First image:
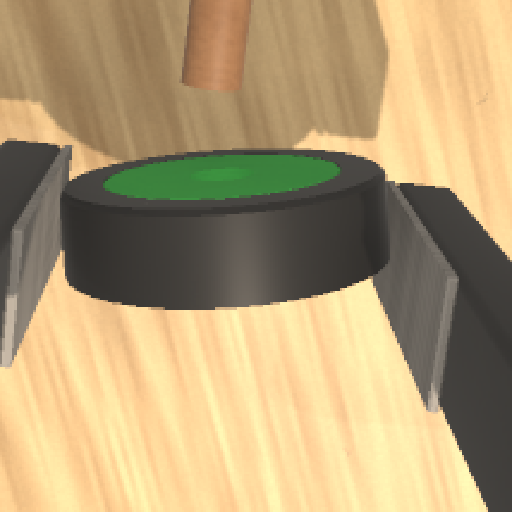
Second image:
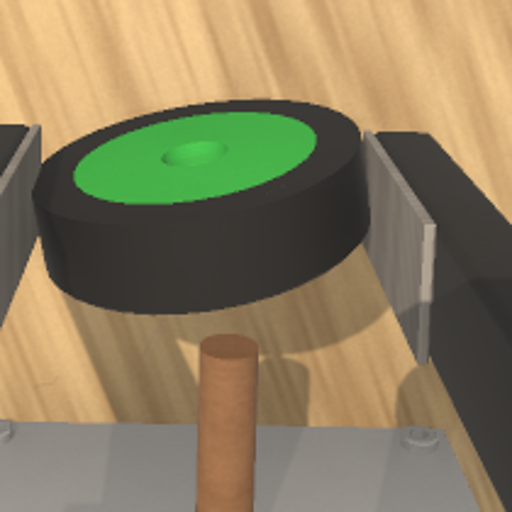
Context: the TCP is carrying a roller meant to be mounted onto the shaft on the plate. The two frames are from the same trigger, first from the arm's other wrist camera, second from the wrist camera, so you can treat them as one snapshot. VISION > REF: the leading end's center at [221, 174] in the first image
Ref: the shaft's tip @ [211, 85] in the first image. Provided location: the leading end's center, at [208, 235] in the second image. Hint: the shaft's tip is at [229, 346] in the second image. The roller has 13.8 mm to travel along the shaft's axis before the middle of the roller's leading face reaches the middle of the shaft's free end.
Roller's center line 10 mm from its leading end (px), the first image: [226, 242]
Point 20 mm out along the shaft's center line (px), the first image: [194, 226]
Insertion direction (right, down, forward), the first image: [0.12, -0.98, -0.15]
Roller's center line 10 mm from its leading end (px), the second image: [197, 169]
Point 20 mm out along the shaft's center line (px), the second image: [232, 207]
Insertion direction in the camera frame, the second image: [-0.02, 0.99, 0.15]
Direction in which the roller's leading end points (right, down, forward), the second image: [0.16, 0.96, 0.22]
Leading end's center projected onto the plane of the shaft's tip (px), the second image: [206, 327]
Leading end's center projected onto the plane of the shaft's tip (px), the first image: [233, 80]

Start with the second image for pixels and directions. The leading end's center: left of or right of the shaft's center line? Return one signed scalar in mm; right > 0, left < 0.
-3.3

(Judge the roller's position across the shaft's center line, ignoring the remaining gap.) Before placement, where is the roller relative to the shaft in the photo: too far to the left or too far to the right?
It's too far to the left.

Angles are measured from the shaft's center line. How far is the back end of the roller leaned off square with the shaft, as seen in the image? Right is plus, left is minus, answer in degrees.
-10°

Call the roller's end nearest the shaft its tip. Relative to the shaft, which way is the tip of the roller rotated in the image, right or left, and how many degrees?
Right, 10 degrees

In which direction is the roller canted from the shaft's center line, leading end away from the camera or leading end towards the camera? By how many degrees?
5° away

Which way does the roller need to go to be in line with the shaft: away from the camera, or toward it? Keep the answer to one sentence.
It needs to go toward the camera.

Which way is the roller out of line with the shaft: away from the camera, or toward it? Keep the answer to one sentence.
It is out of line away from the camera.

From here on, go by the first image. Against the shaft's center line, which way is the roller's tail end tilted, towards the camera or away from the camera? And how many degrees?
4° towards
